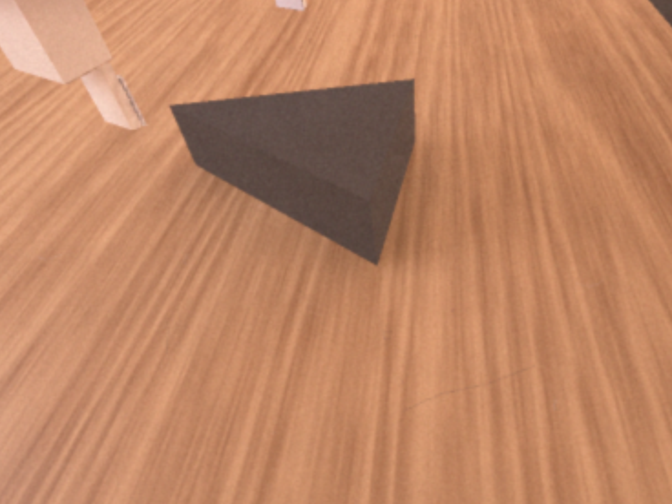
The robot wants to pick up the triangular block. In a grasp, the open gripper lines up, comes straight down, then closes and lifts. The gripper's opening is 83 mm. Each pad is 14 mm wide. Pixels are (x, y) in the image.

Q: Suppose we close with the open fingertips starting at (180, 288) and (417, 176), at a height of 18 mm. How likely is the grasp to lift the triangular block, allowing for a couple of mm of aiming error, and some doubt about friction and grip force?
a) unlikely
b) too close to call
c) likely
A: b
